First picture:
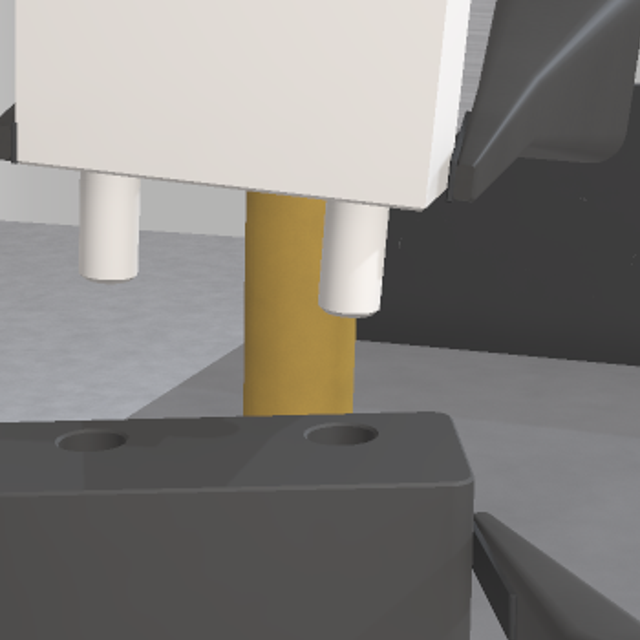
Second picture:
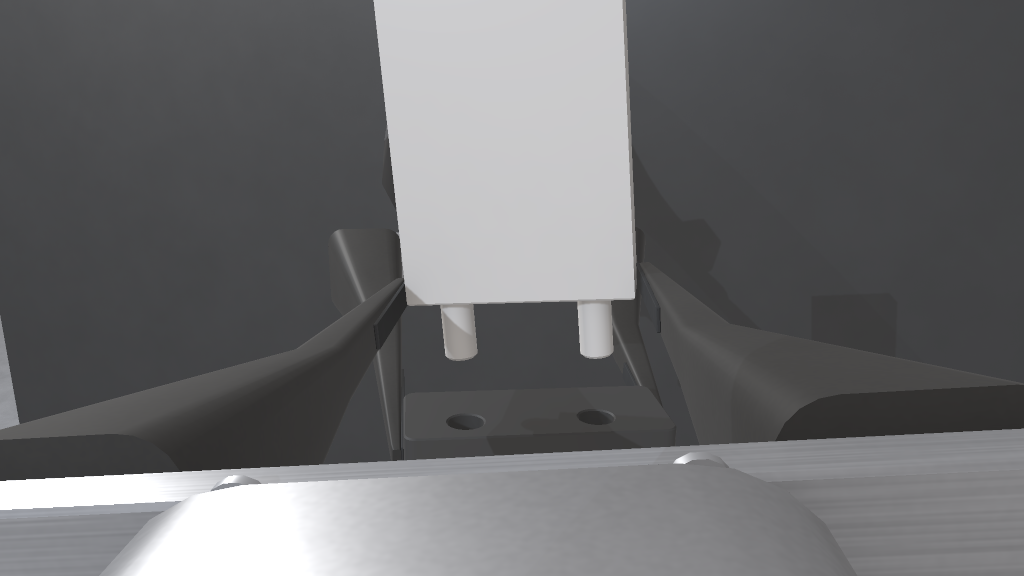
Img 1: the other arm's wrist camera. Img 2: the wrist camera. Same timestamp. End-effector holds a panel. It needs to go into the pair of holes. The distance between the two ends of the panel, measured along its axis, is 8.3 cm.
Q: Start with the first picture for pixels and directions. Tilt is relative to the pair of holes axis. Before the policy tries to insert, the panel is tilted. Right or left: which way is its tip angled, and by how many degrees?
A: Left, 5 degrees
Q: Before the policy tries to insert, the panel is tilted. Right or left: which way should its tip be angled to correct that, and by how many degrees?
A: Right, 5 degrees
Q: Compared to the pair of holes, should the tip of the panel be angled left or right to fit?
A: Right.
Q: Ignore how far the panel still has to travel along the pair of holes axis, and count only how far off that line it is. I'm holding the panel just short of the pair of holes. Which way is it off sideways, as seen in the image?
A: Right.
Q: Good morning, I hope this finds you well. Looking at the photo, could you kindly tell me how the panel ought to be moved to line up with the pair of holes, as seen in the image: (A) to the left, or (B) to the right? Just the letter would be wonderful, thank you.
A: A
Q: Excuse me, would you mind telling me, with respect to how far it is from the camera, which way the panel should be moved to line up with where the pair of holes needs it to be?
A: Nearer the camera
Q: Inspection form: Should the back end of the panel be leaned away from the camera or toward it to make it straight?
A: The back end should be leaned 2° away from the camera.
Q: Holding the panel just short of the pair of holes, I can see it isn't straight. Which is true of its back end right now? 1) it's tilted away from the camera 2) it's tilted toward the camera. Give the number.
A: 2
